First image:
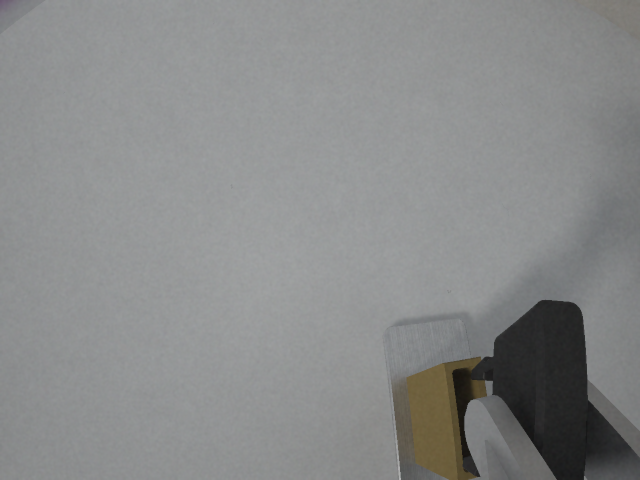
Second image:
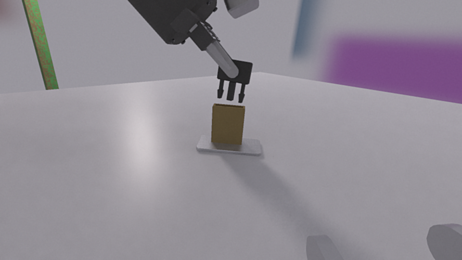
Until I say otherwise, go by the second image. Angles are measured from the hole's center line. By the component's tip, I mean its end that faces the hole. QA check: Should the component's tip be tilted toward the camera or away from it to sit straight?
The tip should be tilted 5° away from the camera.

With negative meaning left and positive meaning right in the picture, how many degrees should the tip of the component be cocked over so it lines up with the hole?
5°

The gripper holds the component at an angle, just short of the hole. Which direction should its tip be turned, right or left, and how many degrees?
Right, 5 degrees

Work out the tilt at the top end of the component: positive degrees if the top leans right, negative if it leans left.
+5°
